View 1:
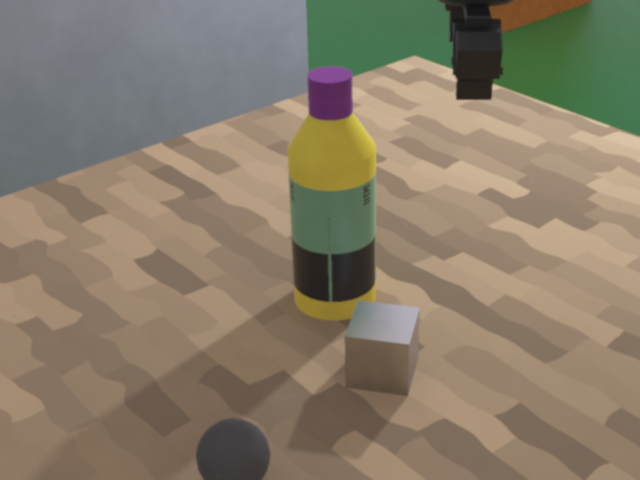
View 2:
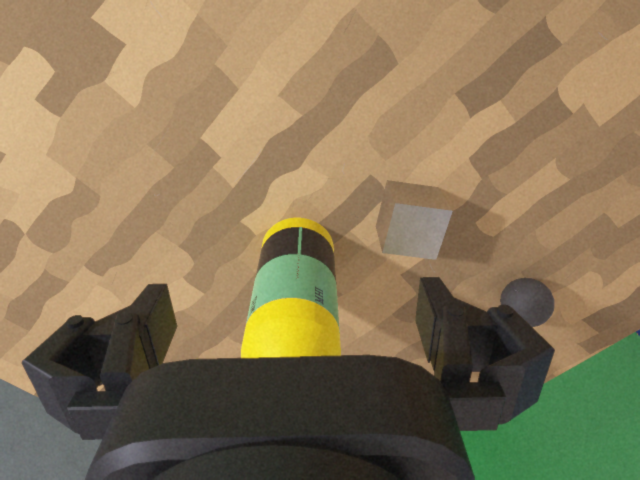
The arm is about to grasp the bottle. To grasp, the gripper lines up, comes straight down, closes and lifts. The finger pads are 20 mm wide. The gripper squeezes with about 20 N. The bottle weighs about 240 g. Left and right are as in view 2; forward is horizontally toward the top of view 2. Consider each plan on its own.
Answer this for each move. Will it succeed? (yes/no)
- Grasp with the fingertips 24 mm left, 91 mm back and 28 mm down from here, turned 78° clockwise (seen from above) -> no
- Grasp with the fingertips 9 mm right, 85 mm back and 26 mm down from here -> yes
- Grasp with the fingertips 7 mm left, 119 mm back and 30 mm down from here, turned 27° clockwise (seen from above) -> no
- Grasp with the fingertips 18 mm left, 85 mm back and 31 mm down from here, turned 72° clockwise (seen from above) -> yes
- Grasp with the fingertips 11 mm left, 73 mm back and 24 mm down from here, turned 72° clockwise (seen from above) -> yes
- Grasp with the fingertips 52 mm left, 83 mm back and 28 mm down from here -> no
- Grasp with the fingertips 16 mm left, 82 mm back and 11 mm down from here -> yes
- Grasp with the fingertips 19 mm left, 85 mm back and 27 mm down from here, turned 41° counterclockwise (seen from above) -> yes
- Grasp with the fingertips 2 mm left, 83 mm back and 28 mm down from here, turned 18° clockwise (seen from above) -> yes
